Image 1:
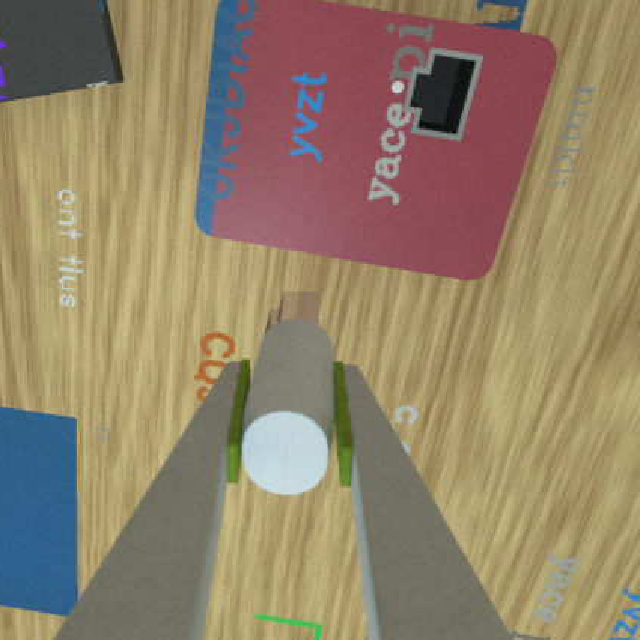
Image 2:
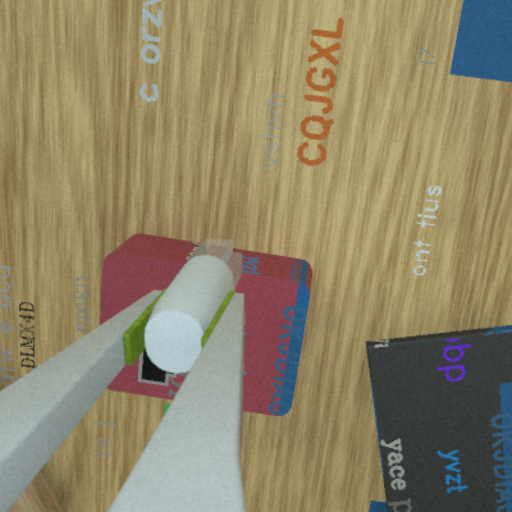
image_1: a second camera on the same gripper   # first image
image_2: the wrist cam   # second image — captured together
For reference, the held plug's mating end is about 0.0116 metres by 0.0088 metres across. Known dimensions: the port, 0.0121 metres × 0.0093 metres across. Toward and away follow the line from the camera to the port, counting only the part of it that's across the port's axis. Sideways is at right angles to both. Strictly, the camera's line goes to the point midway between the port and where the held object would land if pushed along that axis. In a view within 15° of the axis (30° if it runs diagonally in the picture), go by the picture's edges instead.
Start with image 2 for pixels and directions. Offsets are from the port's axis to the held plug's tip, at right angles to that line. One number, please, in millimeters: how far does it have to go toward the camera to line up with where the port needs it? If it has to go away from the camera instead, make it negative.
-44 mm
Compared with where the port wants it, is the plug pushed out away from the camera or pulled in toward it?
Pulled in
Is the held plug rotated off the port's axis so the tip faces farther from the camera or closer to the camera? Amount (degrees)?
0°
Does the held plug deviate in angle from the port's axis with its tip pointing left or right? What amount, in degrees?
Left, 1°
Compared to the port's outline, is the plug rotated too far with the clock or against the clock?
against
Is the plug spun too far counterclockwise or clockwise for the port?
Counterclockwise
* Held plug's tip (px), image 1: (300, 321)
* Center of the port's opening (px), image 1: (446, 95)
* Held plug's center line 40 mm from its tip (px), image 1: (286, 440)
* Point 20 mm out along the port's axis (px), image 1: (467, 105)
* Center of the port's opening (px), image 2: (154, 362)
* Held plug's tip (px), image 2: (220, 261)
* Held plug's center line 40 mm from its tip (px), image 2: (179, 334)
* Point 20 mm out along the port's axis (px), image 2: (131, 400)
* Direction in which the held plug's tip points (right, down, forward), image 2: [0.03, -0.30, 0.95]
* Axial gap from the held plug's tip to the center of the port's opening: 16 mm
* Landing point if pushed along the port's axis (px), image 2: (231, 243)
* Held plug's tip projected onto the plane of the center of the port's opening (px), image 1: (303, 291)
